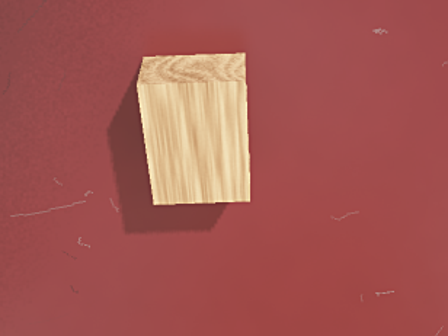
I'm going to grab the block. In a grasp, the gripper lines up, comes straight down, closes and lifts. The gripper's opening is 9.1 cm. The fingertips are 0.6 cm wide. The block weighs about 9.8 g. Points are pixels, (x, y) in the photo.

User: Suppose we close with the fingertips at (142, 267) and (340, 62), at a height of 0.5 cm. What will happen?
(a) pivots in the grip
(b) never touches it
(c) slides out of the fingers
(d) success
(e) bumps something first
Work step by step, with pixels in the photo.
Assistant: Way in: clear.
The fingers overlap it by 1.1 cm from their tips.
They meet a corner or a slope.
That's too steep for friction to hold.
Answer: c
